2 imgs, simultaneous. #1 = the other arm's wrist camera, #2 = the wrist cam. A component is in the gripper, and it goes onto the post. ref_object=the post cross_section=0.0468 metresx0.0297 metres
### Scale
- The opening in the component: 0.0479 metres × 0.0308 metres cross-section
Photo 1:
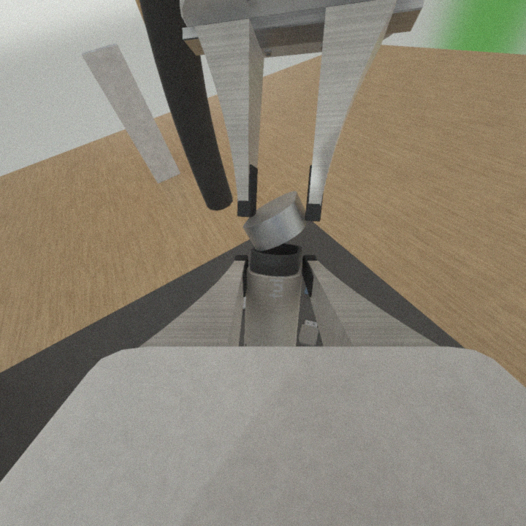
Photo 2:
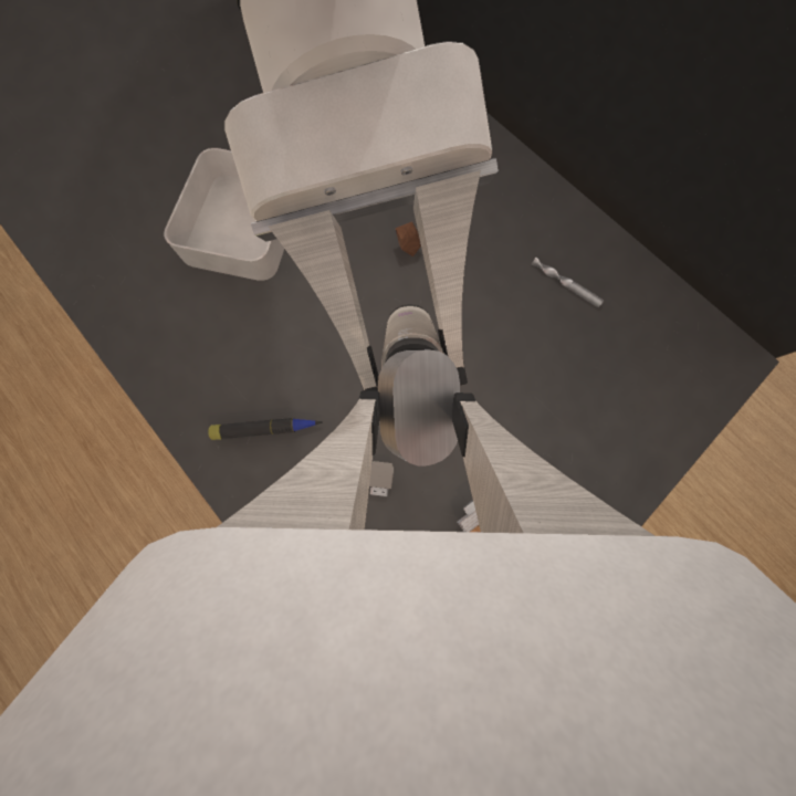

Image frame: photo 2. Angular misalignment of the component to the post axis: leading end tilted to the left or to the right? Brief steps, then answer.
Leading end at (411, 404)
10 mm back along its center line: (422, 407)
If it were straight, that would be at (411, 413)
The difference has a component of 10.8 px to the right
At about 2.21 px/mm, that's 10.8 / 2.21 = 4.9 mm
Its back end leans asin(4.9 / 10) = 29° that way, so its leading end points to the left
=> Left
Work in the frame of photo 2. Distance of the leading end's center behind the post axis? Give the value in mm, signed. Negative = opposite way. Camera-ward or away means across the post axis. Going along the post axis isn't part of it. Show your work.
Photo 2: leading end at (411, 404), post at (413, 388)
Photo 1: leading end at (281, 229), post at (277, 248)
Let g be the gap along the axis, d the offset away from photo 2's camera, and s the offset to the right in photo 2
s ≈ -1.7 mm
In photo 2 it looks 7.3 mm out along the axis: 0.39 g + 0.92 d + 0.01 s = 7.3
In photo 1 it looks 12.0 mm out along the axis: 0.98 g + 0.18 d + 0.01 s = 12.0
Solving: g = 11.7 mm, d = 3.0 mm
=> 3.0
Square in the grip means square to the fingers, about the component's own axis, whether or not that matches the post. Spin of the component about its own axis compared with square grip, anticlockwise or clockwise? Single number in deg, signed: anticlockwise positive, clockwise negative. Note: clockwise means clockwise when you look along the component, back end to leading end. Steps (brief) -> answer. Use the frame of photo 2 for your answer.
Across its leading end, its midline runs from (408, 350) to (413, 455)
Square in the fingers, that would run from (412, 350) to (409, 456)
So it's rolled about 4° anticlockwise
=> 4
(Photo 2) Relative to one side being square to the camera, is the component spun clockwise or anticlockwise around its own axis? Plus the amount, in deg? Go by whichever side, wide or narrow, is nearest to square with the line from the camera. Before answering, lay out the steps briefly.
Across its leading end, its midline runs from (408, 350) to (413, 455)
Square to the camera, that would run from (425, 352) to (397, 456)
So it's rolled about 20° anticlockwise
=> Anticlockwise, 20°
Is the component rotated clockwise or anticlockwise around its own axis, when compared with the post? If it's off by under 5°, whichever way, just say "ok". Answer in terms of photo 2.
ok
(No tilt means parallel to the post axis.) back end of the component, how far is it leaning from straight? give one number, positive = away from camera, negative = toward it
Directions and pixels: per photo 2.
-15°
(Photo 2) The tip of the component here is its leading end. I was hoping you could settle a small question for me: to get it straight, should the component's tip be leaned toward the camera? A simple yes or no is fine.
Yes
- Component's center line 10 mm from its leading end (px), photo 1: (274, 216)
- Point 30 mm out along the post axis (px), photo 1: (280, 200)
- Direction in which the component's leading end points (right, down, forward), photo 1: [0.47, 0.81, 0.36]
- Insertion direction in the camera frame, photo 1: [-0.05, 0.97, 0.24]
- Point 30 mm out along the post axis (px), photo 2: (415, 416)
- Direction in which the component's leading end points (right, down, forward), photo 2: [-0.46, -0.12, 0.88]
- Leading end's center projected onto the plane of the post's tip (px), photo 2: (410, 394)
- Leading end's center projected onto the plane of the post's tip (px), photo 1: (280, 247)
